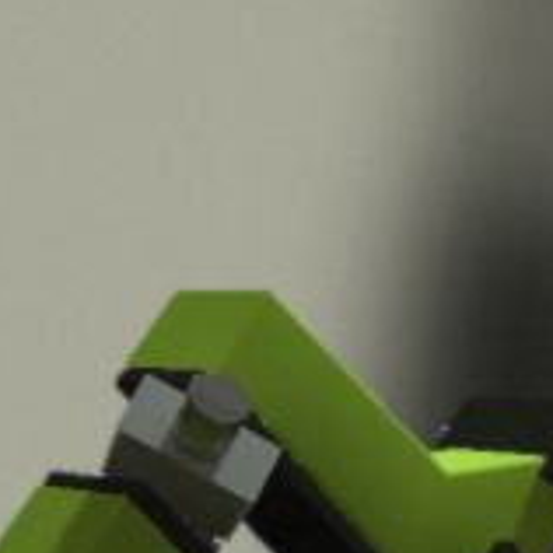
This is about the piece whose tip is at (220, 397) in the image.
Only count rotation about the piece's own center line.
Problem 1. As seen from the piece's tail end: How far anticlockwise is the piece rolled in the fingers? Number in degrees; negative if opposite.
-5.3
